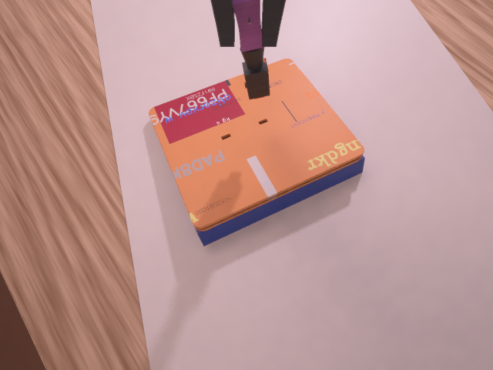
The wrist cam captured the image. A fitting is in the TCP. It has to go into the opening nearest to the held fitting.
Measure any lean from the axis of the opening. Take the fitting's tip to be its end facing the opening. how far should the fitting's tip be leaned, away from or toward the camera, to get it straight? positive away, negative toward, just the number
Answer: -12°

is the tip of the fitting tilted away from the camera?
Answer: yes

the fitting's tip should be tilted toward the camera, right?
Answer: yes

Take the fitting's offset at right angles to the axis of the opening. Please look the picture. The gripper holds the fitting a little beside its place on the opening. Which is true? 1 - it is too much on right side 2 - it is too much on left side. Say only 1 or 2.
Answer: 2

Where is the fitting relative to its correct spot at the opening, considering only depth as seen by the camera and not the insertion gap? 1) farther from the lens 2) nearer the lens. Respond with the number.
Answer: 2

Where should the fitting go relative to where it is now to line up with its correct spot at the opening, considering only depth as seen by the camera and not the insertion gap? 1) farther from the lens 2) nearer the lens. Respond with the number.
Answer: 1

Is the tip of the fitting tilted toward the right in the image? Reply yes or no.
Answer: yes

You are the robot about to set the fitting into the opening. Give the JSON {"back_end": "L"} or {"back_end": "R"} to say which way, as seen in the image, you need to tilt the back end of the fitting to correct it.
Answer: {"back_end": "R"}
